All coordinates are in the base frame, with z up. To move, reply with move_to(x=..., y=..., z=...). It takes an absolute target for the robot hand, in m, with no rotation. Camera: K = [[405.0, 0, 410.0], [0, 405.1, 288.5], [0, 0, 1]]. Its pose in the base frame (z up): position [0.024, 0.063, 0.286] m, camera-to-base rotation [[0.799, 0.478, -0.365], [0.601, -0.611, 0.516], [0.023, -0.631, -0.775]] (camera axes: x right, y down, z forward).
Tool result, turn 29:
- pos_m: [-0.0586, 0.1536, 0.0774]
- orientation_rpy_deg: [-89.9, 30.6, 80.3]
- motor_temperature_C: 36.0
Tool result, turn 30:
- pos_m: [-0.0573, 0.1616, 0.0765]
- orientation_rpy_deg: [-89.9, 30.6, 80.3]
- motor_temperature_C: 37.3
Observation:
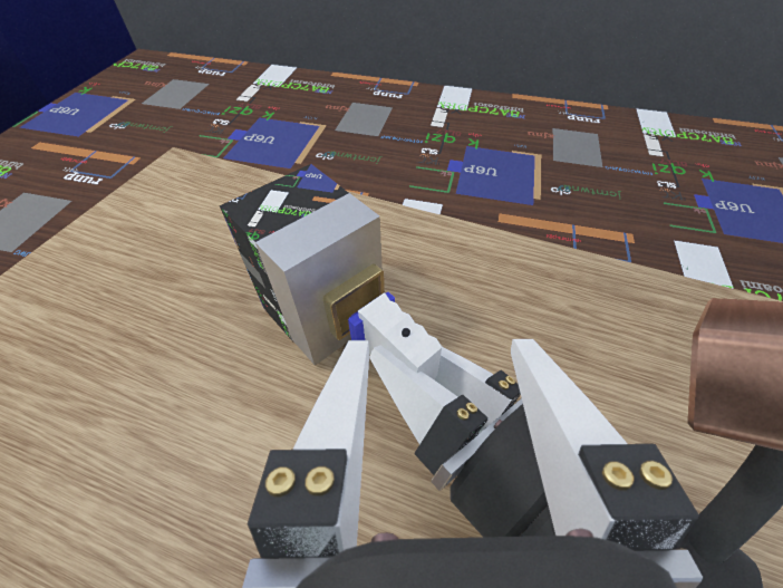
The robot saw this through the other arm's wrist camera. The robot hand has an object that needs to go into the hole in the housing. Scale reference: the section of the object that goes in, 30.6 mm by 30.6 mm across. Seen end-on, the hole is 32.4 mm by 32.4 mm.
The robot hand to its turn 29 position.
move_to(x=-0.0586, y=0.1536, z=0.0774)
